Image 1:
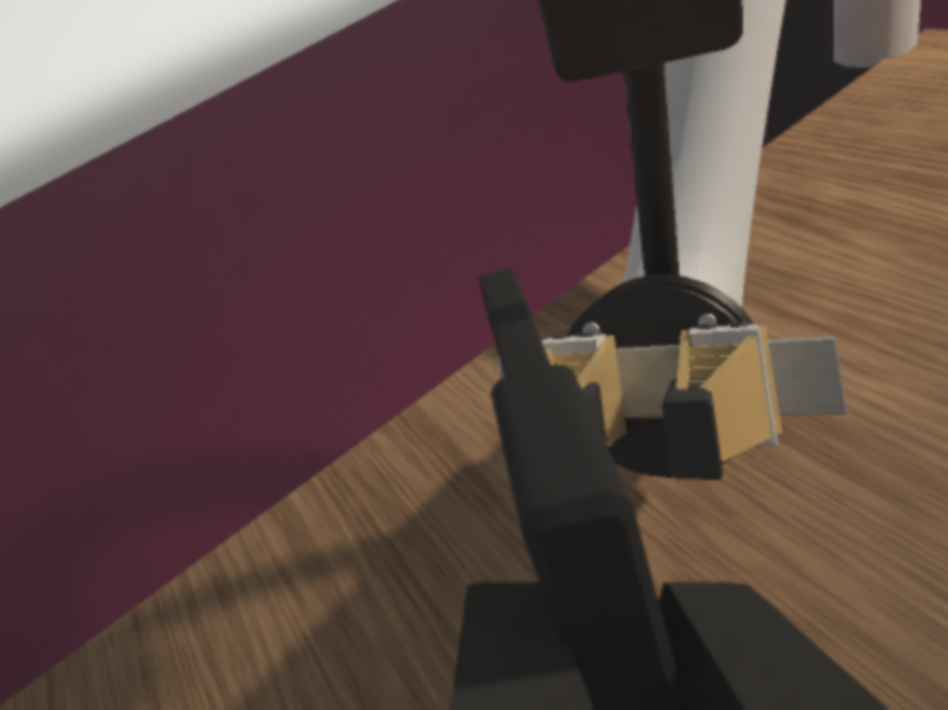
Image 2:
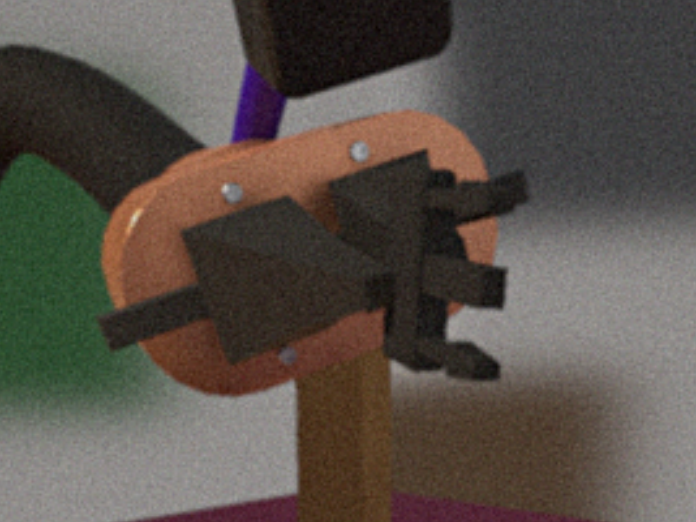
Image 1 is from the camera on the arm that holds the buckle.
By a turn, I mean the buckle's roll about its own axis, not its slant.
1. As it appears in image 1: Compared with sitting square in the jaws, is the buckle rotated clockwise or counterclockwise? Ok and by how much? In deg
20° counterclockwise
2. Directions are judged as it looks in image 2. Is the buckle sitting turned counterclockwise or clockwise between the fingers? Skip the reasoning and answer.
clockwise
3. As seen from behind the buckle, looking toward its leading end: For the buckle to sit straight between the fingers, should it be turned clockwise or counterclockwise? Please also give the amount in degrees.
20° clockwise
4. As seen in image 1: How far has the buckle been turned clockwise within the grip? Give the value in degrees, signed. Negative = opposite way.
-20
